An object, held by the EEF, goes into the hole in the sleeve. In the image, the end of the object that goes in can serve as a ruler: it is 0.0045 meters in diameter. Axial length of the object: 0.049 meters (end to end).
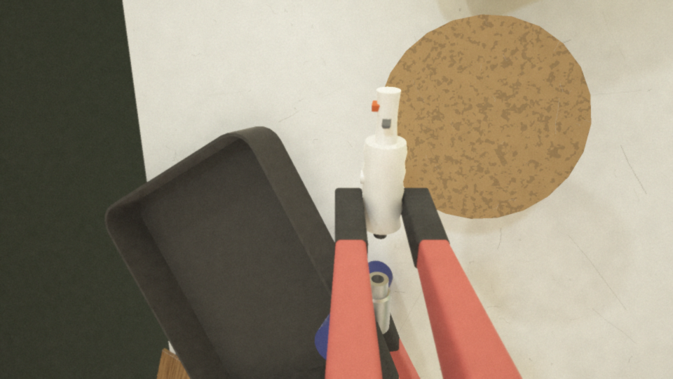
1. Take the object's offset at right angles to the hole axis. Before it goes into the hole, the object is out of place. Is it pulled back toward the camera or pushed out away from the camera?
Pulled back
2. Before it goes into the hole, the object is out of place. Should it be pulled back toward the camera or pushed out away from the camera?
Pushed out
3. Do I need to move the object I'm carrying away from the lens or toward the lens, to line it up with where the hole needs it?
I need to move it away from the lens.
